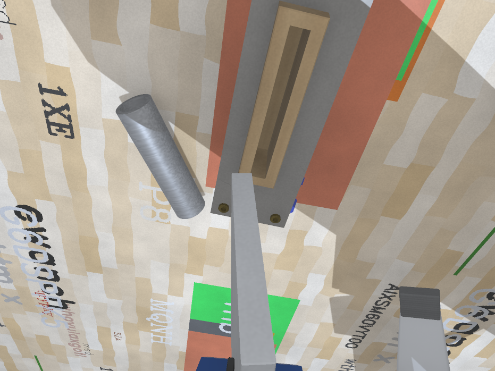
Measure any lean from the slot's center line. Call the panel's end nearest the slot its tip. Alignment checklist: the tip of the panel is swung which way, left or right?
left

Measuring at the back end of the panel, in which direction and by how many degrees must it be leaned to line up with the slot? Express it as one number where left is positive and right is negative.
+8.1°

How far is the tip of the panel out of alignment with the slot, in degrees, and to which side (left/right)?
8.1 degrees, left

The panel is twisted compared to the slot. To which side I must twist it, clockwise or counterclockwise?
Clockwise

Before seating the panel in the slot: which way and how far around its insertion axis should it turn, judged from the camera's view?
clockwise 9.8°

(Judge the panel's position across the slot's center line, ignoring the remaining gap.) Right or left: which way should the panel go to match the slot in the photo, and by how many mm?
Right, 6.8 mm

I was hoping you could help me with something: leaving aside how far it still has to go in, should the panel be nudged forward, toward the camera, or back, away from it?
forward

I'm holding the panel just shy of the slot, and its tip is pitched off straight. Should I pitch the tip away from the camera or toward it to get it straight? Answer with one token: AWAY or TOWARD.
TOWARD

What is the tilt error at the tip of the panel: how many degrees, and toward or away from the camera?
7.1° away from the camera

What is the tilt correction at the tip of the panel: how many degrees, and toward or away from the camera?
7.1° toward the camera
